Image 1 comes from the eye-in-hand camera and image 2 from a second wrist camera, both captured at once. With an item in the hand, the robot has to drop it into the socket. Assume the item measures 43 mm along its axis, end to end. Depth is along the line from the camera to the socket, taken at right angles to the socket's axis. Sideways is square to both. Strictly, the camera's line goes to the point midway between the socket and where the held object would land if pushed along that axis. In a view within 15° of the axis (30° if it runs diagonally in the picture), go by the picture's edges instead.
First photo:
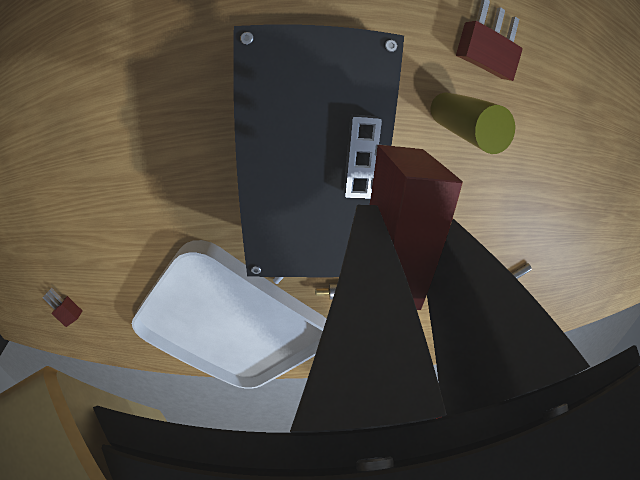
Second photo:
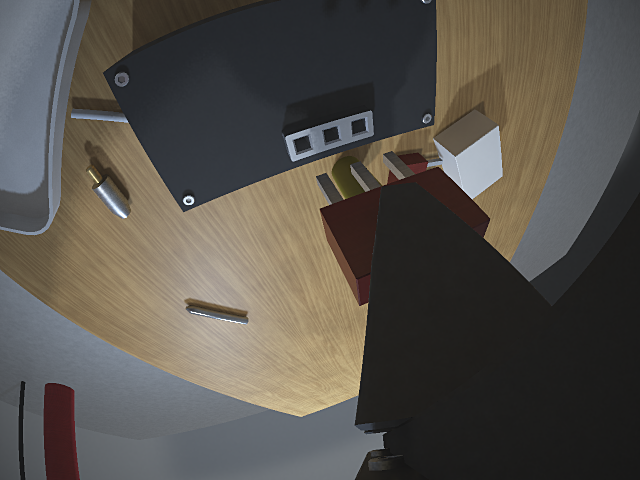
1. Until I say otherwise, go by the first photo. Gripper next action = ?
It's lined up and straight, so guide it straight in.
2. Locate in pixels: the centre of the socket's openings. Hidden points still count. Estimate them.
(363, 159)
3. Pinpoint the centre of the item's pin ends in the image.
(375, 182)
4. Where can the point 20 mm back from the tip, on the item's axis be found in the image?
(391, 209)
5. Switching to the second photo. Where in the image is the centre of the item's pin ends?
(355, 167)
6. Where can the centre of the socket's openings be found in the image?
(332, 135)
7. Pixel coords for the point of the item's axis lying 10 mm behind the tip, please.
(369, 184)
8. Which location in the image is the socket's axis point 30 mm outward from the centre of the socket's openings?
(366, 176)
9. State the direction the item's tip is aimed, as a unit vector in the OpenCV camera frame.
[-0.33, -0.69, 0.64]
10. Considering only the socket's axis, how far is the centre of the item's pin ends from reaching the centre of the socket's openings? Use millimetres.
23.8 mm
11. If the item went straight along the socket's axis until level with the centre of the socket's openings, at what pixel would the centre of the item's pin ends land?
(330, 135)
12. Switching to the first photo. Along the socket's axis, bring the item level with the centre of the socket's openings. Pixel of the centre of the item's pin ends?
(362, 161)
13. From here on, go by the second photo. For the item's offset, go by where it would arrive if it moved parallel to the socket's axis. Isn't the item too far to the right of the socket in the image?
No
